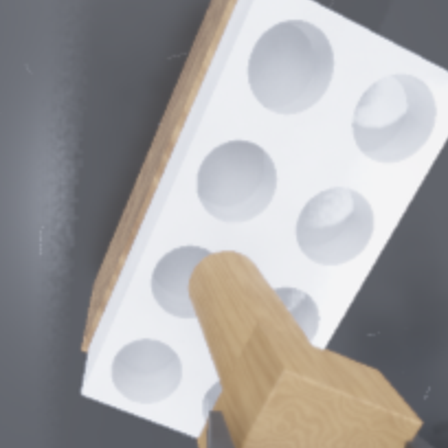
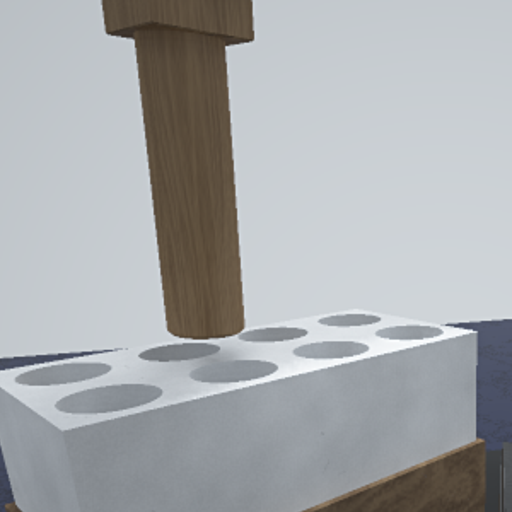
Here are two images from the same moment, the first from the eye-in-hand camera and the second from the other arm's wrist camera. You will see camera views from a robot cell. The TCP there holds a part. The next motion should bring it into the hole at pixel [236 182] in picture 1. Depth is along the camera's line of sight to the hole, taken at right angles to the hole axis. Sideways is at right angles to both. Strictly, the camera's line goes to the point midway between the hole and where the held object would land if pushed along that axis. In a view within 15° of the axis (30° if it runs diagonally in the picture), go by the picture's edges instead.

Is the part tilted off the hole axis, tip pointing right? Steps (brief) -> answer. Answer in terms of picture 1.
Tip at (224, 285)
50 mm back along its center line: (248, 332)
If it were straight, that would be at (240, 333)
The difference has a component of 7.4 px right
At about 3.11 px/mm, that's 7.4 / 3.11 = 2.4 mm
Its back end leans asin(2.4 / 50) = 3° that way, so its tip points left
Answer: no
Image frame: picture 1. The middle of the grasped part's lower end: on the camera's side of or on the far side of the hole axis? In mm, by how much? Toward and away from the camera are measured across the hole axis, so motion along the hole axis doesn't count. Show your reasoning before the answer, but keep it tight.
Picture 1: tip at (224, 285), hole at (236, 182)
Picture 2: tip at (207, 331), hole at (273, 334)
Let g be the gap along the axis, d the offset away from picture 1's camera, and s the offset to the right in picture 1
s ≈ -20.5 mm
In picture 1 it looks 28.9 mm out along the axis: 0.21 g + 0.96 d + 0.17 s = 28.9
In picture 2 it looks 2.8 mm out along the axis: 0.98 g - 0.2 d - 0.03 s = 2.8
Solving: g = 8.7 mm, d = 31.8 mm
Answer: 31.8 mm to the far side
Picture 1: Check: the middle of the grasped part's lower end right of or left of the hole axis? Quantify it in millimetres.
20.5 mm left
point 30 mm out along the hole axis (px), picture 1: (247, 198)
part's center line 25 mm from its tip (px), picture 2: (201, 266)
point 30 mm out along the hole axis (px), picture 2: (266, 265)
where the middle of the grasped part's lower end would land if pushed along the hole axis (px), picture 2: (209, 353)
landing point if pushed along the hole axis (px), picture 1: (222, 278)
